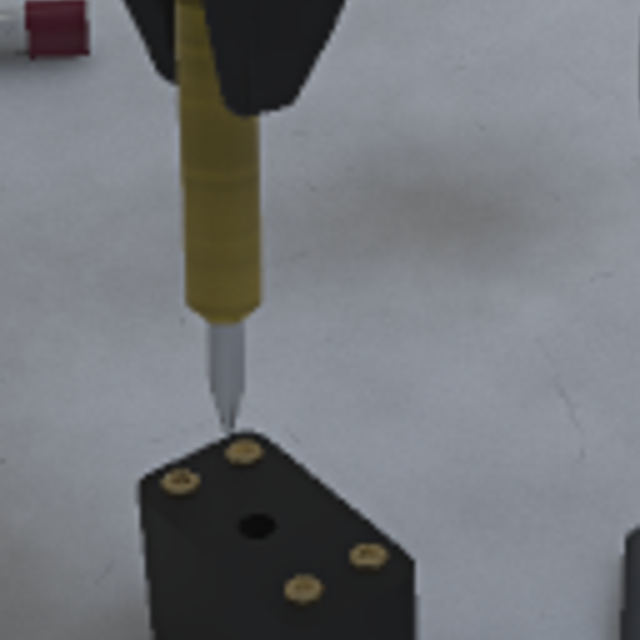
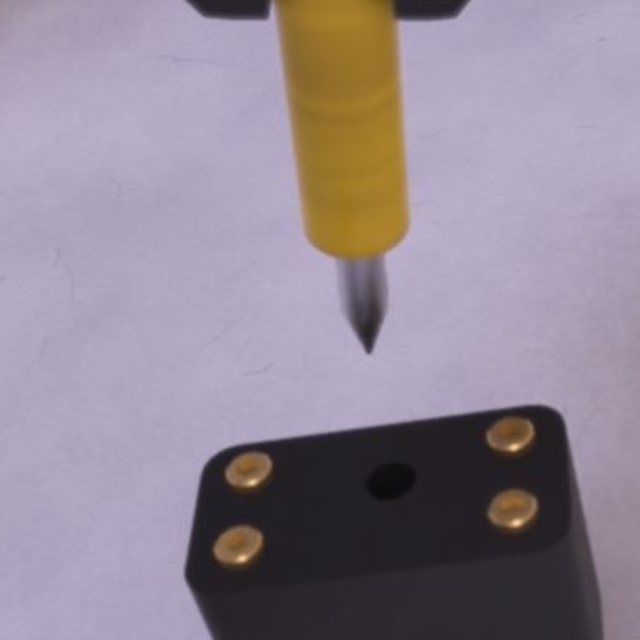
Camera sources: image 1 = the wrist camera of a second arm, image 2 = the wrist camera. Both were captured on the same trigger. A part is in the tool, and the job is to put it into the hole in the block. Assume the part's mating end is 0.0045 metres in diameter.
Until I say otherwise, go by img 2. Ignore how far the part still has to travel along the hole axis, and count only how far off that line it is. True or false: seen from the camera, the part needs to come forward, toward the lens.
True

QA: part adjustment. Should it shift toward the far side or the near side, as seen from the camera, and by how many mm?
Near side, 2.3 mm

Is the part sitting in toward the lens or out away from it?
out

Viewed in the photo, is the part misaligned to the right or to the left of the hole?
Right

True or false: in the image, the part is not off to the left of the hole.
True

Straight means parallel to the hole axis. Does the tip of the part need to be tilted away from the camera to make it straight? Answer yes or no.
no

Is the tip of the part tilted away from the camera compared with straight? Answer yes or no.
yes

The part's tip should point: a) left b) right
b
